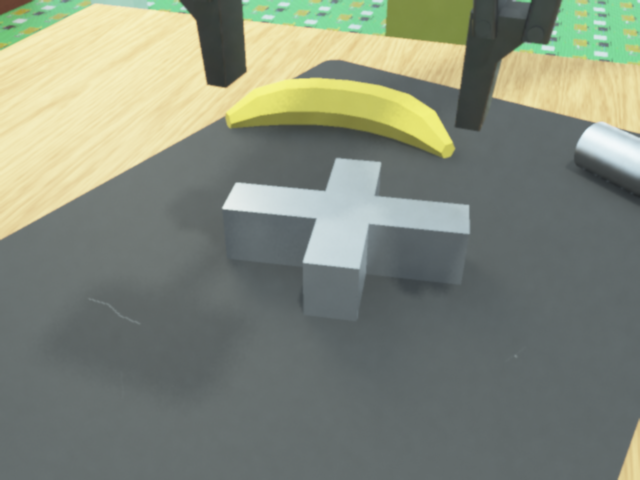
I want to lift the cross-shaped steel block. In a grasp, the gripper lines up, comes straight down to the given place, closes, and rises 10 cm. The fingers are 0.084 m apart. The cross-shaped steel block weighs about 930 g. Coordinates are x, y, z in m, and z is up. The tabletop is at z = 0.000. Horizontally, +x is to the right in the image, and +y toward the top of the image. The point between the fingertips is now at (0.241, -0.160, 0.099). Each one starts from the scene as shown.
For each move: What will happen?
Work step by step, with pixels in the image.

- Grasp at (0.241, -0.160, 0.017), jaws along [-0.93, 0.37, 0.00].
Open fingertips: (249, 254) and (434, 300)
Their height above the table: 0.017 m
Way in: clear.
The fingers overlap it by 0.012 m from their tips.
Width at the pads: 0.026 m
Once gripped, the pads press on it about 5° from head-on.
Weight: about 930 g
Center of mass: (345, 232), 0.037 m horizontally from the middle of where it's gripped
That's more twist than the pads can resist.
Answer: It swings in the fingers, since they grip too far from its center of mass.

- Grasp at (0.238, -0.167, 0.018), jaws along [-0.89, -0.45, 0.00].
Open fingertips: (236, 315) and (415, 258)
Their height above the table: 0.018 m
Way in: a finger hits the cross-shaped steel block at (407, 227).
Answer: A finger hits the cross-shaped steel block on the way in.
